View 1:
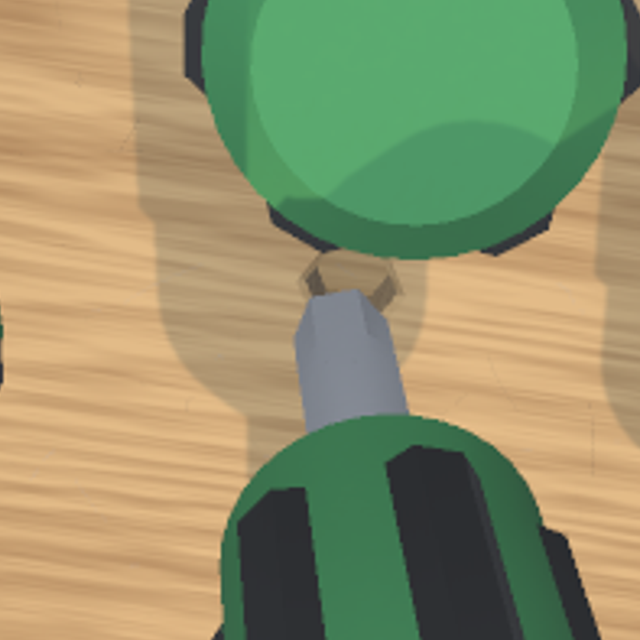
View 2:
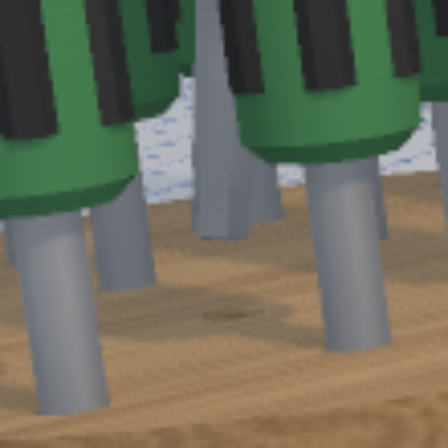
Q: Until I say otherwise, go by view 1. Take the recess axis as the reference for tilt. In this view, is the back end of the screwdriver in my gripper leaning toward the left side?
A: No
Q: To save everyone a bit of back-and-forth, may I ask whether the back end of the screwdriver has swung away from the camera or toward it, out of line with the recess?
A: Away
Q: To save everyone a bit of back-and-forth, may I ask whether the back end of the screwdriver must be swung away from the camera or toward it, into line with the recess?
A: Toward
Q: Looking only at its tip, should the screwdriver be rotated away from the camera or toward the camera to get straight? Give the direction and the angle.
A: Away from the camera, 6°
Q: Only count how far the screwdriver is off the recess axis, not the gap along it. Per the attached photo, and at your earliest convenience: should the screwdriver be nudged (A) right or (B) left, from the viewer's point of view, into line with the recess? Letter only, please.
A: A
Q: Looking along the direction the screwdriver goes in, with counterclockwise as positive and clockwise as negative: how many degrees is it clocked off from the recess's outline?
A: 18°
